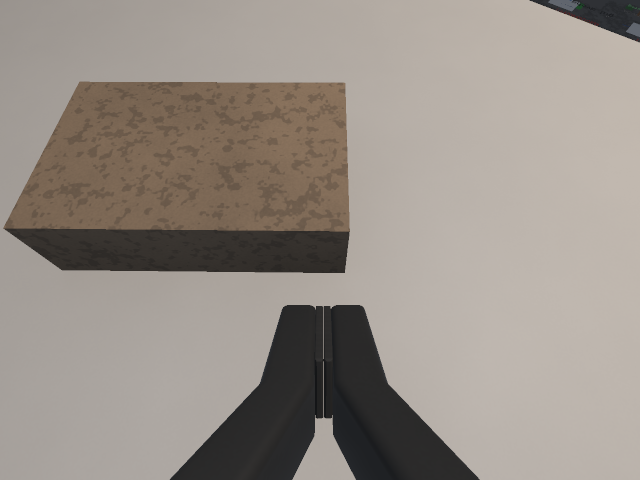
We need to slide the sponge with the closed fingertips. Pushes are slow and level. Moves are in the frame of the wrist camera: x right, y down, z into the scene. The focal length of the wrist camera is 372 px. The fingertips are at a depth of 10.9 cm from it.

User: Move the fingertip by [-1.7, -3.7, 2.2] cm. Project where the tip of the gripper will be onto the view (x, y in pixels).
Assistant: [273, 210]

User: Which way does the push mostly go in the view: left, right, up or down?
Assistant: up

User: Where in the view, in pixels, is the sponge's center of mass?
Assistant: [207, 174]

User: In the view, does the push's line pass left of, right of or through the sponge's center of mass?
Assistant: Right of it

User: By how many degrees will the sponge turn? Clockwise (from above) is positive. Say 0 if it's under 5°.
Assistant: -9

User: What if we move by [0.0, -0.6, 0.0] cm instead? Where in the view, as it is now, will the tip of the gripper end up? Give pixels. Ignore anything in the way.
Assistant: [323, 312]
